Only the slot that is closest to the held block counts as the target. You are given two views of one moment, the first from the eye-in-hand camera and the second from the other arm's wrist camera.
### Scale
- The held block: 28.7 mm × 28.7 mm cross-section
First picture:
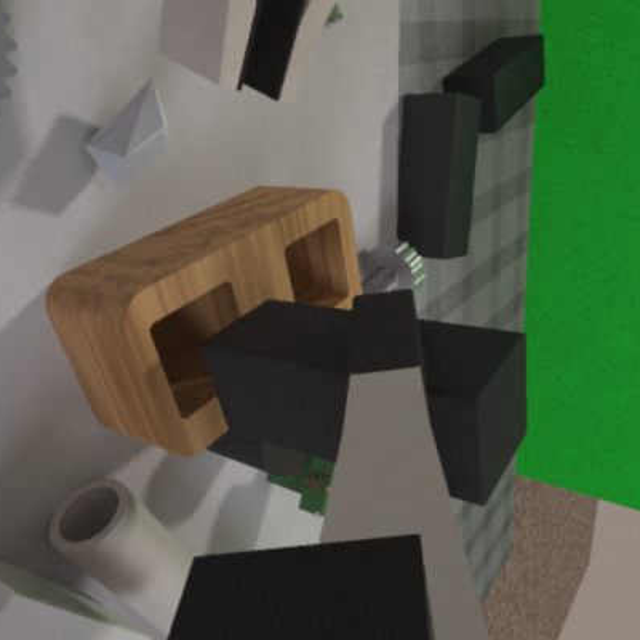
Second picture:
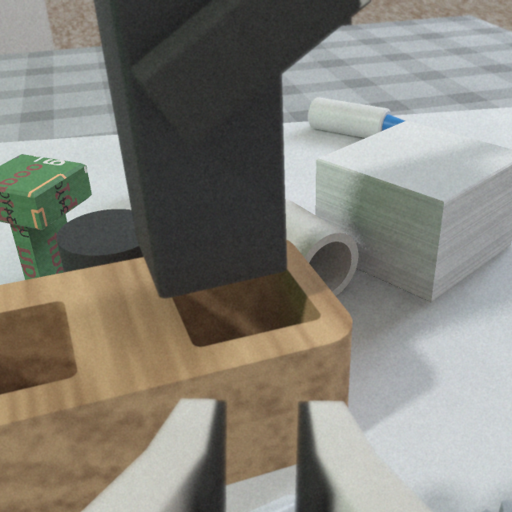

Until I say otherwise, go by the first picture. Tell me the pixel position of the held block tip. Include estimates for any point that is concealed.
(250, 365)

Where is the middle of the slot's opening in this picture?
(206, 349)

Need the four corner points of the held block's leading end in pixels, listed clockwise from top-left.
(199, 344), (271, 296), (292, 381), (230, 435)

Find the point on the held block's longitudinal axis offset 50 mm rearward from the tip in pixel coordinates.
(406, 397)

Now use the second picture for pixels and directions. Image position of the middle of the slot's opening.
(240, 297)

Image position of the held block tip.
(208, 252)

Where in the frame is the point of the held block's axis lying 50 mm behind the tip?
(183, 21)

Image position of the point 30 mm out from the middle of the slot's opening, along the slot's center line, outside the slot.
(232, 177)

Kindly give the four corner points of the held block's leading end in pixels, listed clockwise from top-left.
(135, 235), (248, 212), (289, 270), (160, 300)

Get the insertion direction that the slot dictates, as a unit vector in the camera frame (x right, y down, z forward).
[0.02, 0.82, 0.57]

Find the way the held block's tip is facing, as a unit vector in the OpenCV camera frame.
[0.03, 0.80, 0.59]

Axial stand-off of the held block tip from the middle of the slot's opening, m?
0.0103 m

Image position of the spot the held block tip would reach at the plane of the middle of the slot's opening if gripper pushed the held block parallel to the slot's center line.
(212, 289)

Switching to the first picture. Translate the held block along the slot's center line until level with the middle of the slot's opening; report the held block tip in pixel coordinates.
(224, 358)

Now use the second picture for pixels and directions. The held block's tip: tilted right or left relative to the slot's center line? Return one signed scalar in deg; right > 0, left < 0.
+1

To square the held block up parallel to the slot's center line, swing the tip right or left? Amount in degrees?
Left, 1°

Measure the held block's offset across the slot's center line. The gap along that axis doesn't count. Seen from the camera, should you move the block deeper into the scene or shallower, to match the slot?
Shallower

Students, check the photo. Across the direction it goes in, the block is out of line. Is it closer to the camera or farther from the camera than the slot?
Farther

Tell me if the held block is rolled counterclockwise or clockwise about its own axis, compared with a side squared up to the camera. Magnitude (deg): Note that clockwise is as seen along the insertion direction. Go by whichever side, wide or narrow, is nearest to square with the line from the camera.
Counterclockwise, 12°

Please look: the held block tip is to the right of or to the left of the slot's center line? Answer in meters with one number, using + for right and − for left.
-0.0064

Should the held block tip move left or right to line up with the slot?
Right

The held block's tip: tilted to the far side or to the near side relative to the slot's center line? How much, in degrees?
Far side, 2°

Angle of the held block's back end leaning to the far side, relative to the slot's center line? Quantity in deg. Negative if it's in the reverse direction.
-2

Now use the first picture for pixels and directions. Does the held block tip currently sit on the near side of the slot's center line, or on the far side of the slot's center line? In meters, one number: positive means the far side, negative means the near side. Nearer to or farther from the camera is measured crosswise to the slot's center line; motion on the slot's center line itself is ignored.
+0.0077
